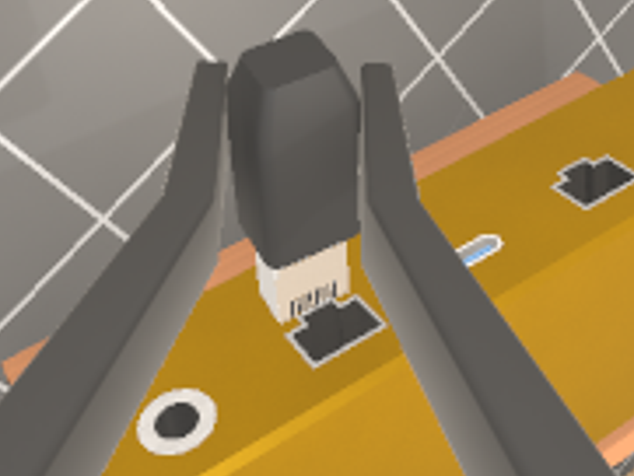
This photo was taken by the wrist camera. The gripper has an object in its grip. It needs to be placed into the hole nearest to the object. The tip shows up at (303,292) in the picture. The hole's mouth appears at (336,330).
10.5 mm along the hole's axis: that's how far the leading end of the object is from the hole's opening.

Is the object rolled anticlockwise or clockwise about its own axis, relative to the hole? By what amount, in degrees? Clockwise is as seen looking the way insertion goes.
4° clockwise
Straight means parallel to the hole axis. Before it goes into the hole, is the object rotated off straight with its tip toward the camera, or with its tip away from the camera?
It's rotated with its tip away from the camera.
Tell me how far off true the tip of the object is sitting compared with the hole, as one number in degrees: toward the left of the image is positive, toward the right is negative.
5°
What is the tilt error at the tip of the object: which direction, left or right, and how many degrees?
Left, 5°
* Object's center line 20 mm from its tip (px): (297,200)
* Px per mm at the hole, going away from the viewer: 4.7
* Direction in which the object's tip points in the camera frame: [0.04, 0.81, 0.59]
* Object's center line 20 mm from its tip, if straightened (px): (283,185)
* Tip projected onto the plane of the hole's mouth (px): (313,343)
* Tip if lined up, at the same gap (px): (327,279)
